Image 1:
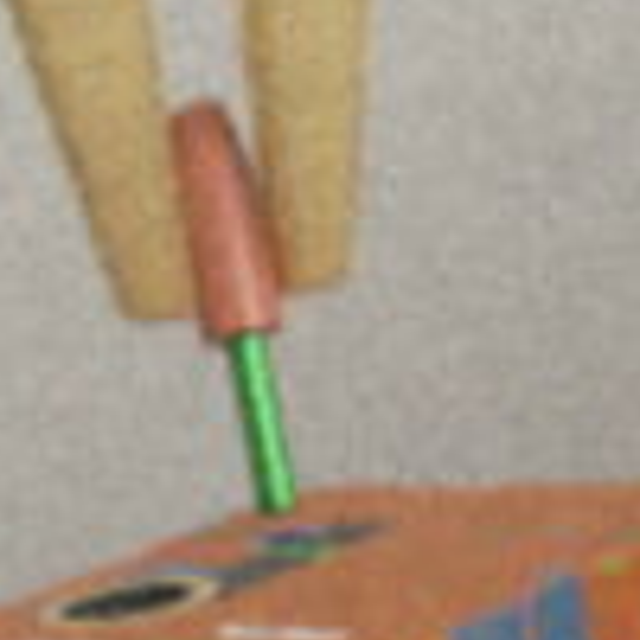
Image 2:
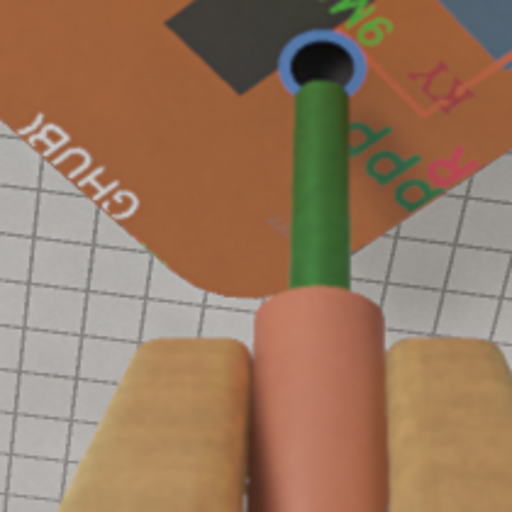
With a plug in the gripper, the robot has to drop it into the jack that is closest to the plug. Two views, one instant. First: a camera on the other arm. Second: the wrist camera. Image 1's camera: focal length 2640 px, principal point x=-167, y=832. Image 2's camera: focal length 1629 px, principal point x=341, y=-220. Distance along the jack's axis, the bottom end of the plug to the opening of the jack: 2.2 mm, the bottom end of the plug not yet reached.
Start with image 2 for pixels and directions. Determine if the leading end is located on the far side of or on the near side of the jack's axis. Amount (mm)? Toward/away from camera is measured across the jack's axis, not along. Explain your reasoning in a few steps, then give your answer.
Image 2: leading end at x=322, y=91, jack at x=322, y=67
Image 1: leading end at x=279, y=514, jack at x=283, y=537
Let g be the gap along the axis, d the offset away from image 2's camera, and s the offset to the right in image 2
s ≈ 0.0 mm
In image 2 it looks 1.7 mm out along the axis: 0.57 g + 0.82 d = 1.7
In image 1 it looks 2.3 mm out along the axis: 0.98 g + 0.2 d - 0.02 s = 2.3
Solving: g = 2.2 mm, d = 0.5 mm
Answer: 0.5 mm to the far side
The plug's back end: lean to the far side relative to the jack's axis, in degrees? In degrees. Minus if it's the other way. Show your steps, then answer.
Leading end at x=322, y=91
20 mm back along its center line: x=319, y=351
If it were straight, that would be at x=317, y=286
The difference has a component of 75.5 px to the far side
At about 12.54 px/mm, that's 75.5 / 12.54 = 6.0 mm
Its back end leans asin(6.0 / 20) = 17° that way, so its leading end points to the near side
Answer: 17
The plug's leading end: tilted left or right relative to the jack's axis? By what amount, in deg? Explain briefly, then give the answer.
Leading end at x=322, y=91
20 mm back along its center line: x=319, y=351
If it were straight, that would be at x=317, y=286
The difference has a component of 3.2 px right
At about 16.23 px/mm, that's 3.2 / 16.23 = 0.2 mm
Its back end leans asin(0.2 / 20) = 1° that way, so its leading end points left
Answer: 1 deg left
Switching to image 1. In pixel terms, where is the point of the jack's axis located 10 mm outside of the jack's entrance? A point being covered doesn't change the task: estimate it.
x=268, y=438
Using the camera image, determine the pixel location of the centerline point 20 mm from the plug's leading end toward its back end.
x=239, y=316
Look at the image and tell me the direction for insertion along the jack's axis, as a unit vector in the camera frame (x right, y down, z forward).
[0.20, 0.94, 0.28]
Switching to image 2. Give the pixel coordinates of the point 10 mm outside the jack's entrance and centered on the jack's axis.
x=320, y=152
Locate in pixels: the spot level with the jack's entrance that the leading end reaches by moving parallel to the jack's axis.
x=322, y=73
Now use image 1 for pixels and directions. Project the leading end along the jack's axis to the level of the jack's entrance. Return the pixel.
x=282, y=536
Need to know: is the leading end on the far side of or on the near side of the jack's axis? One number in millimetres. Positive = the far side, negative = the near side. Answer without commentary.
0.6
